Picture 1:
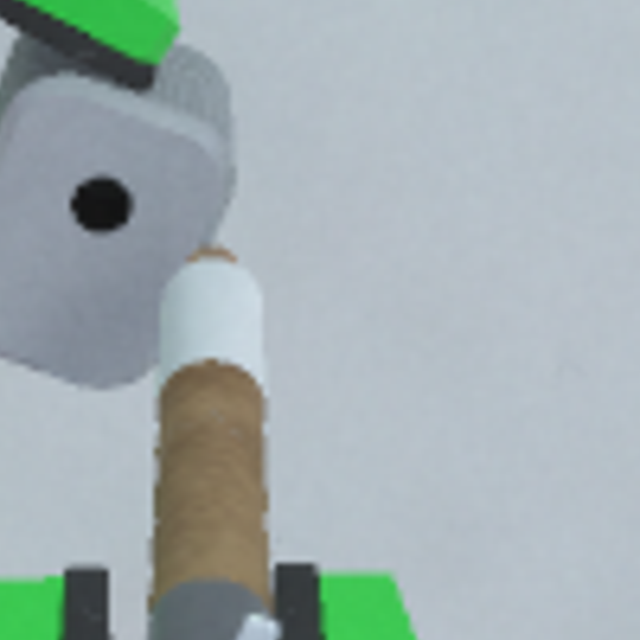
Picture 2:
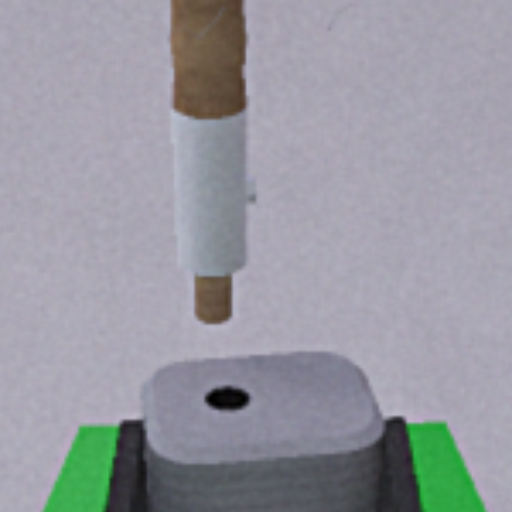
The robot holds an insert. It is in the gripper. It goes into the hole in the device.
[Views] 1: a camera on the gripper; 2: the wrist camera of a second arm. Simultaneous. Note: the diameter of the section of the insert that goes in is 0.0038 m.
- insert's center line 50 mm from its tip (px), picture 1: (209, 625)
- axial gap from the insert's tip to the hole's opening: 5 mm
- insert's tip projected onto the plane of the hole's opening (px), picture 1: (211, 242)
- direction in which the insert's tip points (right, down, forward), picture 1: [0.03, -0.47, 0.88]
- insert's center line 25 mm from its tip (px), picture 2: (209, 81)
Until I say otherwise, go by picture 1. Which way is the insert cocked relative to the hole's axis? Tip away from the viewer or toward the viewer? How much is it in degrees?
away, 0.8°
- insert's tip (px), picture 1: (212, 268)
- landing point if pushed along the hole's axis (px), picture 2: (214, 354)
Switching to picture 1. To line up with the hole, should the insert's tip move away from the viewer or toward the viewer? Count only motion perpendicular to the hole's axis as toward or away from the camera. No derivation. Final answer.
toward
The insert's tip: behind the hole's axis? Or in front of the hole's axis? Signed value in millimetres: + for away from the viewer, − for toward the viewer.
3
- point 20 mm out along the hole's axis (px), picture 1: (96, 322)
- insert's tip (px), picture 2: (214, 314)
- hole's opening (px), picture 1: (102, 205)
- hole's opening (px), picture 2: (227, 398)
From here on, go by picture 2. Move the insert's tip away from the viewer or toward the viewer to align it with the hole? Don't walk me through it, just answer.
toward
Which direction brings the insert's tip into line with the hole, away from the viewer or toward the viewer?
toward
